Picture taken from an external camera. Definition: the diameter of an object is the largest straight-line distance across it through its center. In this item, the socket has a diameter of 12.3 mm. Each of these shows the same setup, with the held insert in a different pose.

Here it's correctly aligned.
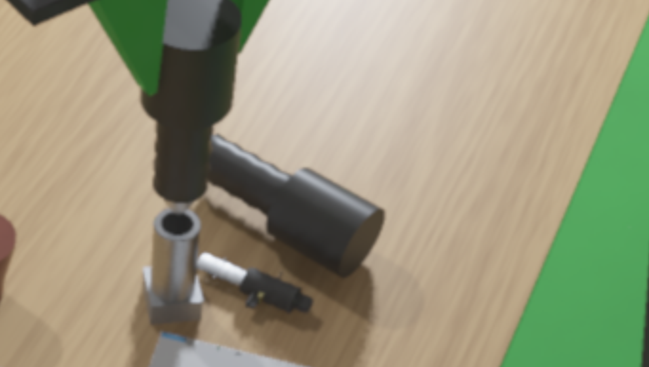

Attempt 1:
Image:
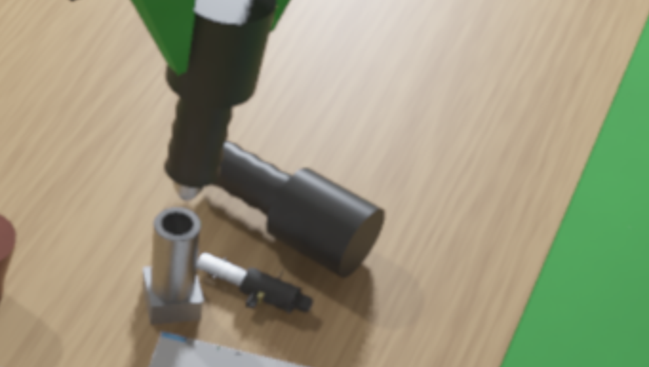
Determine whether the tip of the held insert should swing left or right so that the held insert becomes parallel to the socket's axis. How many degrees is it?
Right, 5.6°
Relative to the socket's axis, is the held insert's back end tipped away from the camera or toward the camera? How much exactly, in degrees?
Away, 4.1°
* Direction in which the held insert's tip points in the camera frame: [-0.06, 0.73, 0.68]
